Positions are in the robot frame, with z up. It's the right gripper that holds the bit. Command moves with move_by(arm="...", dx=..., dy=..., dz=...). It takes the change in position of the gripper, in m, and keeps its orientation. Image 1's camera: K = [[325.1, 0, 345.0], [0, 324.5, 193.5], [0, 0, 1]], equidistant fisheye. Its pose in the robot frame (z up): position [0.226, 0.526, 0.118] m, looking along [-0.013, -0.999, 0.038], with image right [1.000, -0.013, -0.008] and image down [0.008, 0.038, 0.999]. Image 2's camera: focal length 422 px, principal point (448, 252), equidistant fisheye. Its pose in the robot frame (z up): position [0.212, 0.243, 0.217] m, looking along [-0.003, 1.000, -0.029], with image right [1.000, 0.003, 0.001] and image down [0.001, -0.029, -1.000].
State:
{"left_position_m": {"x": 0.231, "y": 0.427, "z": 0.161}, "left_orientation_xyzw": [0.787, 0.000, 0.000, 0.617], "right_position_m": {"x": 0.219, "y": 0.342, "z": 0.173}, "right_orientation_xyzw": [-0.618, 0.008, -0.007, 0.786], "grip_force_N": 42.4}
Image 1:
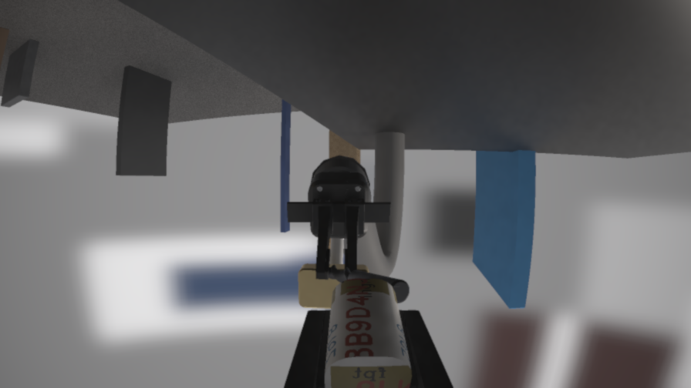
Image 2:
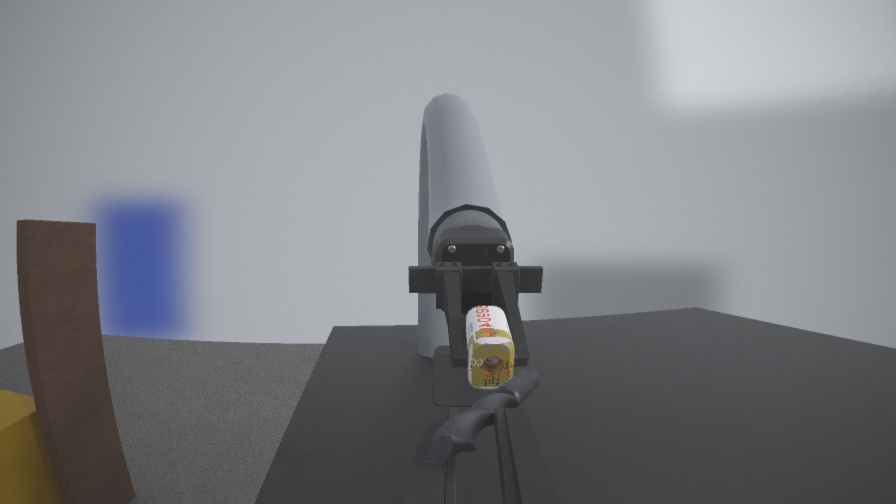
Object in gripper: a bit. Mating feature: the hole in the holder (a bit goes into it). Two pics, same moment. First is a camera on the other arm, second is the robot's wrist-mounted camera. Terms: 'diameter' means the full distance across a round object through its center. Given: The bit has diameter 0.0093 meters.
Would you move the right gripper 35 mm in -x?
move_by(arm="right", dx=-0.035, dy=0.000, dz=0.000)
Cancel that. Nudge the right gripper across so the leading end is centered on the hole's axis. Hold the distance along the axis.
move_by(arm="right", dx=-0.014, dy=0.000, dz=-0.001)
